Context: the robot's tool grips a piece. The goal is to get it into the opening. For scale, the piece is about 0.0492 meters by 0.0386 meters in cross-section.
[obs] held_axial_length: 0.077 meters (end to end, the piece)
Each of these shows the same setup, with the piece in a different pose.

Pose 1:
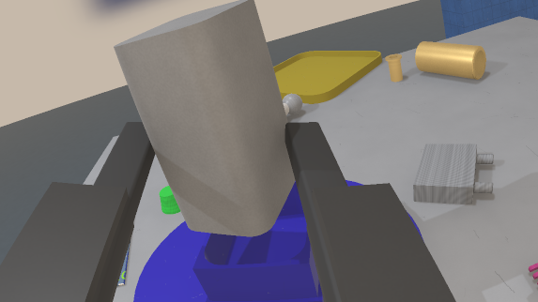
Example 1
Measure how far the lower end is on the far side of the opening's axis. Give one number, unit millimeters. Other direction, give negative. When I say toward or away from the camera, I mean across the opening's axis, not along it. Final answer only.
-3.7
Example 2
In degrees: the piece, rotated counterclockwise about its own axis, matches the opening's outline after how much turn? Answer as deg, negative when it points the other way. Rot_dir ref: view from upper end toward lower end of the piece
13
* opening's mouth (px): (259, 220)
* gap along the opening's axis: 18.1 mm

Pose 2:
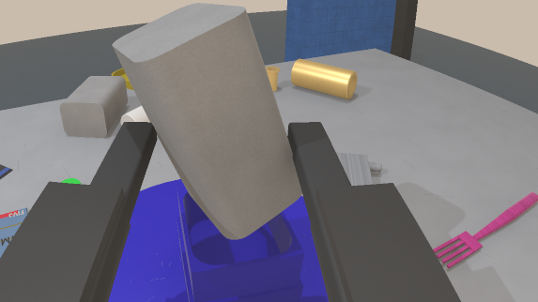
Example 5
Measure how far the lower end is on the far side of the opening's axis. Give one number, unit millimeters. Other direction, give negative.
-3.3
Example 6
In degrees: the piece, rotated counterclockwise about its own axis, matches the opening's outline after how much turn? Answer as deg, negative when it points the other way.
-17
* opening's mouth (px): (234, 218)
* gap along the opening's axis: 20.5 mm

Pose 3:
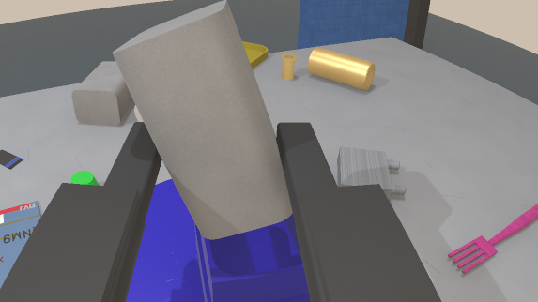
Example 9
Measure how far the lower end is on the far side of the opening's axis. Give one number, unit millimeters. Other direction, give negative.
-1.4
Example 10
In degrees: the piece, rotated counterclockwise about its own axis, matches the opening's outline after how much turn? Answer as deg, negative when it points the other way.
10
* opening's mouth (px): (255, 223)
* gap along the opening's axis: 19.8 mm

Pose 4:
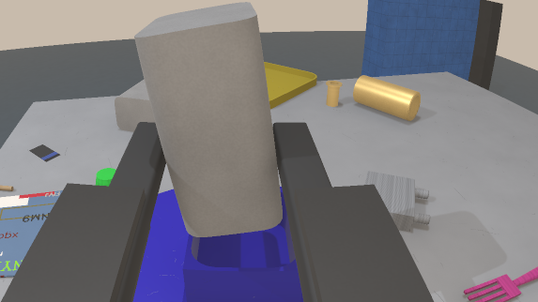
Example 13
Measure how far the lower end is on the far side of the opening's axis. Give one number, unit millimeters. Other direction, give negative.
-0.7
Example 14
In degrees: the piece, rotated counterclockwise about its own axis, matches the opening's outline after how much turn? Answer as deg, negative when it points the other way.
-2
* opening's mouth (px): (244, 223)
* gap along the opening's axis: 16.4 mm

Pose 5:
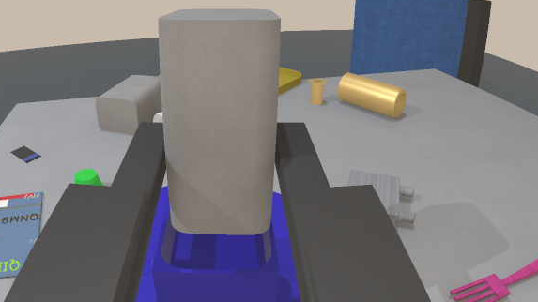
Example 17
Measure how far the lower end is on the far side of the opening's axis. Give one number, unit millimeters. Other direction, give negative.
1.4
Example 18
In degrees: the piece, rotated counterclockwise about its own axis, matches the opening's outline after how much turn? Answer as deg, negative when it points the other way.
2
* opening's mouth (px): (217, 223)
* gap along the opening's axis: 13.4 mm

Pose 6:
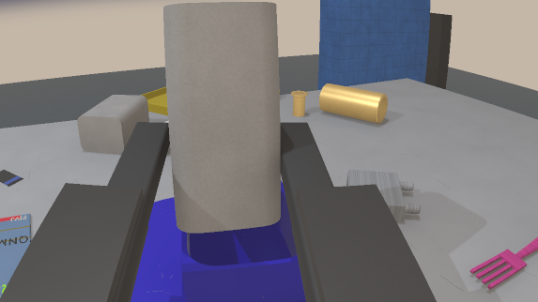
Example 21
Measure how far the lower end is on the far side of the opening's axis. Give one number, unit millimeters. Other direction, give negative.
2.0
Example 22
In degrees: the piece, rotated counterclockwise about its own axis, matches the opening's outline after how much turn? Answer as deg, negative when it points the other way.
-3
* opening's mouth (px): (240, 219)
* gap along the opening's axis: 6.8 mm

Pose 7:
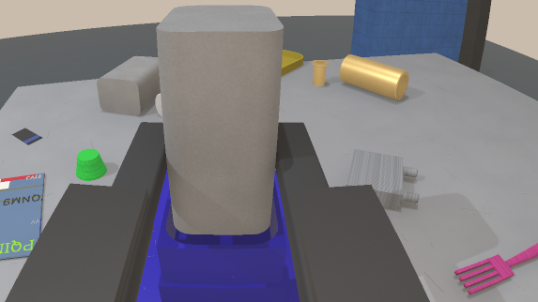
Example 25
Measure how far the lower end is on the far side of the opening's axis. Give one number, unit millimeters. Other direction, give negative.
0.0
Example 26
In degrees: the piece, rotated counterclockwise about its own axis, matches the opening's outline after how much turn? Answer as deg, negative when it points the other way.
0
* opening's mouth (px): (222, 199)
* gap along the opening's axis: 2.4 mm

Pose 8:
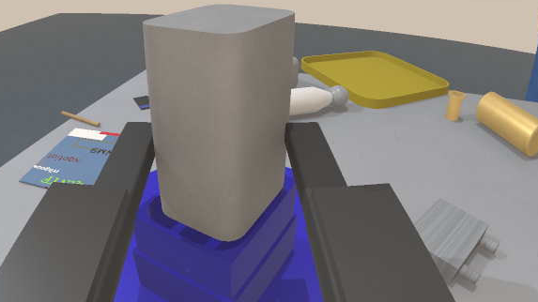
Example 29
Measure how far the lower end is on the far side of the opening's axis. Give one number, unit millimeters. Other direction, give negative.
0.9
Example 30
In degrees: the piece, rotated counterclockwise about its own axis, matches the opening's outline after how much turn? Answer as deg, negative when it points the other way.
0
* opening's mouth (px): (218, 197)
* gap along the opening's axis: 0.3 mm
